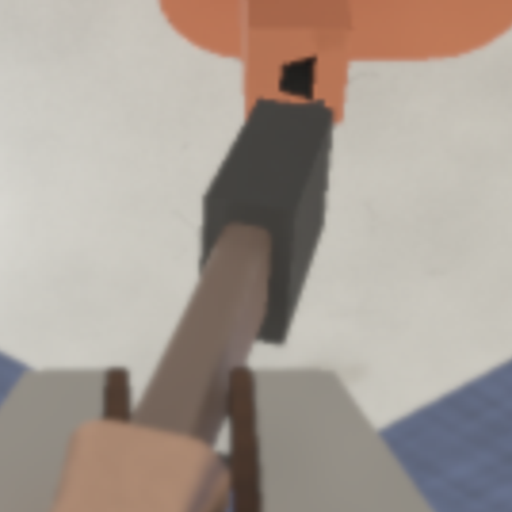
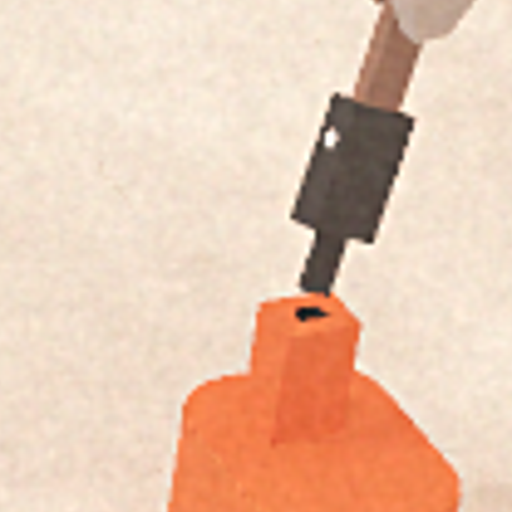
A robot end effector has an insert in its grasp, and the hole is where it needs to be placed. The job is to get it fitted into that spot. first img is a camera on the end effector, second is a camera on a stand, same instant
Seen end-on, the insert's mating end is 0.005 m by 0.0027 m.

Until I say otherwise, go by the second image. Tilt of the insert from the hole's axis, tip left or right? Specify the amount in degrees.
left, 9°
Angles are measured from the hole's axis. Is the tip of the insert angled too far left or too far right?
Too far left
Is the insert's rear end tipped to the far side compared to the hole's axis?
yes
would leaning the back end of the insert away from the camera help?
no
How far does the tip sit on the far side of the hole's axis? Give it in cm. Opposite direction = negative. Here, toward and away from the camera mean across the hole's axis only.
-0.1
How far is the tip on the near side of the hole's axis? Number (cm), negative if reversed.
0.1
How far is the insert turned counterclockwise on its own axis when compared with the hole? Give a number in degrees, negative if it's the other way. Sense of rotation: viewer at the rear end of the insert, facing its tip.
0
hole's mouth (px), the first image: [297, 78]
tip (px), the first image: [308, 120]
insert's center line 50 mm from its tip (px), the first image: [159, 469]
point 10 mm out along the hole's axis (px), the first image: [305, 156]
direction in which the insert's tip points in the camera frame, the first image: [0.26, -0.28, 0.93]
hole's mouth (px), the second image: [310, 313]
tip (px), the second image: [310, 291]
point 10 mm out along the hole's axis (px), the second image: [320, 255]
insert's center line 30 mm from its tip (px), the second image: [379, 93]
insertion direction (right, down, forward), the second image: [-0.09, 0.80, 0.60]
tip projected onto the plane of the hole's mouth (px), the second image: [306, 317]
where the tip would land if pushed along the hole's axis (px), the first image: [305, 86]
